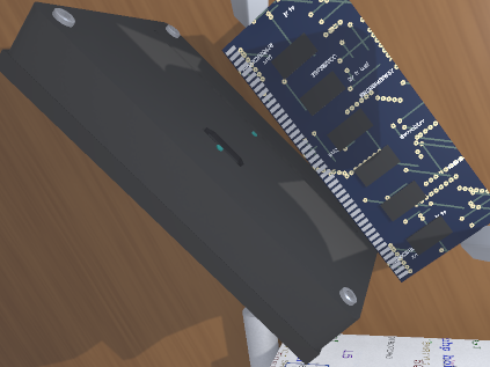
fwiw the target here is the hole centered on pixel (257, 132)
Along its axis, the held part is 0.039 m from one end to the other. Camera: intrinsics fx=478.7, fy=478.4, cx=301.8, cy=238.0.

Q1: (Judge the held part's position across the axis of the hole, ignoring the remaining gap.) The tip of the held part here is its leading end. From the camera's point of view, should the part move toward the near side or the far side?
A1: Toward the far side.

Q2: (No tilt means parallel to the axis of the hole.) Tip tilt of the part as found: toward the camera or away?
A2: As found, the tip is tilted 8° toward the camera.

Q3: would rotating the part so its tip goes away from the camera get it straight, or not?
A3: yes

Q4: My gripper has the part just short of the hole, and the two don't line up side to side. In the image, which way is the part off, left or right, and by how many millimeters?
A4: Right, 21.8 mm

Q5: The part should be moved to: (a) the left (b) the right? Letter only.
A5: a

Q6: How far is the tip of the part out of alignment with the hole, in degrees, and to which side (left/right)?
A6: 8 degrees, left

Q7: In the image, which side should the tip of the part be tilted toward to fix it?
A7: Right

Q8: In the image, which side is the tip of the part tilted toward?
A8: Left
